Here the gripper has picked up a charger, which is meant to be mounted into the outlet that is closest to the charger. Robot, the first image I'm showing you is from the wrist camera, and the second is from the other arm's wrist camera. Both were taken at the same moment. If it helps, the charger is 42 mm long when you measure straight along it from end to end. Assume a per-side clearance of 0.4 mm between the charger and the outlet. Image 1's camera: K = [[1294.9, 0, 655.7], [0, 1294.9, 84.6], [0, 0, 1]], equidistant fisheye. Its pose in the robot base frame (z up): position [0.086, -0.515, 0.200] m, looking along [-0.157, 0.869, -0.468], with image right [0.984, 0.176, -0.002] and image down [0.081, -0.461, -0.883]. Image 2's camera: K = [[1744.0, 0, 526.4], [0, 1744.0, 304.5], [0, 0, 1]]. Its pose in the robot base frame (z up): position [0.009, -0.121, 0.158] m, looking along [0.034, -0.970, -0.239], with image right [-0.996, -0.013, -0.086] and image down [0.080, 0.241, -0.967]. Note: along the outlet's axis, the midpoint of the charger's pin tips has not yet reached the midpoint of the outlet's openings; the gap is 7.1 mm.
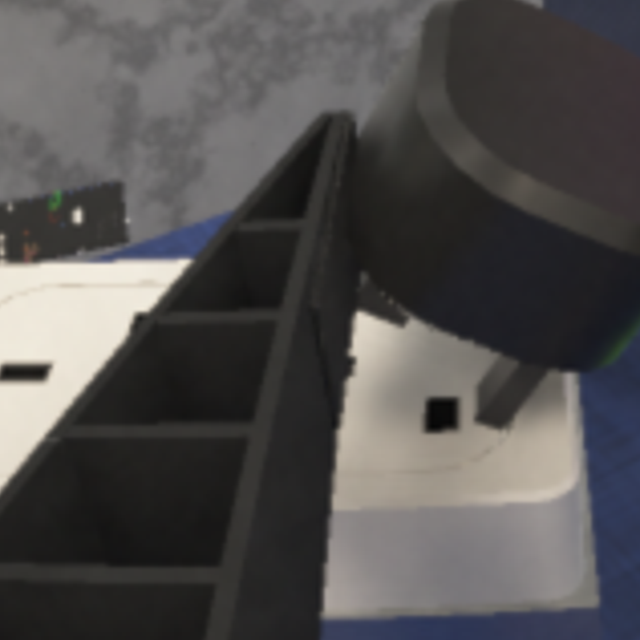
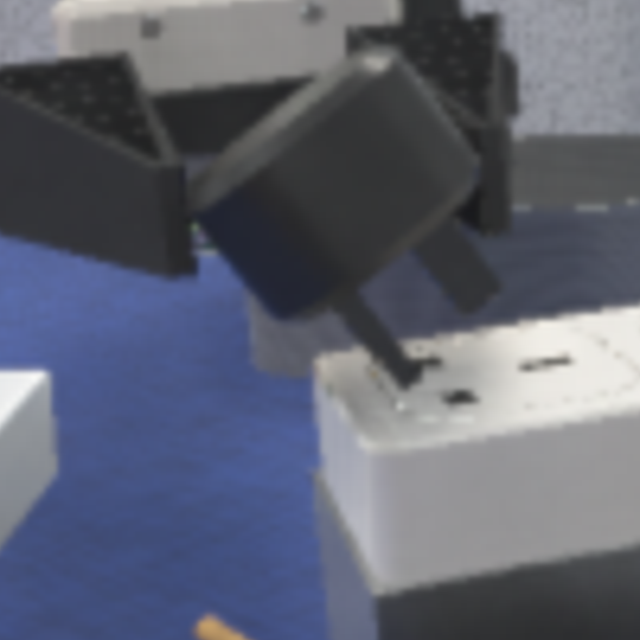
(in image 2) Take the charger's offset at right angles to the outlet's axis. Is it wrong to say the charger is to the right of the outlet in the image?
Yes

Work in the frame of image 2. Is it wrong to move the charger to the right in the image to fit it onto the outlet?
No

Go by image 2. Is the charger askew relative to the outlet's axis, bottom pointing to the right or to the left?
Right

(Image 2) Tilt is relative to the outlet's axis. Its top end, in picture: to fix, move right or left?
right
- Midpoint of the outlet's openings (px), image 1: [376, 365]
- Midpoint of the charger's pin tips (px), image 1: [426, 329]
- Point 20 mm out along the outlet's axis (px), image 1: [358, 249]
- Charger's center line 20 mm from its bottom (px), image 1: [492, 231]
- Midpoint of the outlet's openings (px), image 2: [501, 370]
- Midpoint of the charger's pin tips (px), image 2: [447, 332]
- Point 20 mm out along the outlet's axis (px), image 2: [489, 247]
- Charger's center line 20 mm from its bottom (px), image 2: [368, 233]
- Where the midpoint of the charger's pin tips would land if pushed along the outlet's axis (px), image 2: [451, 375]
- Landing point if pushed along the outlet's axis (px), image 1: [431, 369]
